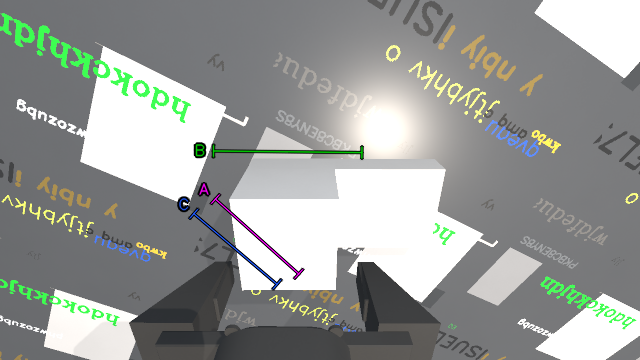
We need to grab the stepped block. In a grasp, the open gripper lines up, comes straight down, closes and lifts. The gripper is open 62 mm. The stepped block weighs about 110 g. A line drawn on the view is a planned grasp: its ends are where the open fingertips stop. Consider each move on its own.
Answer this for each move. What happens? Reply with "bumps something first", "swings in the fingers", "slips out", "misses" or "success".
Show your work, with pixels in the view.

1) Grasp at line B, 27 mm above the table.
Open fingertips: (213, 150) and (361, 152)
Way in: clear.
Between the pads: nothing. They close 6 mm to the side of it.
Answer: misses

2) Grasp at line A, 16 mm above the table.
Open fingertips: (215, 199) and (298, 273)
Way in: clear.
The fingers overlap it by 29 mm from their tips.
They meet a corner or a slope.
That's too steep for friction to hold.
Answer: slips out
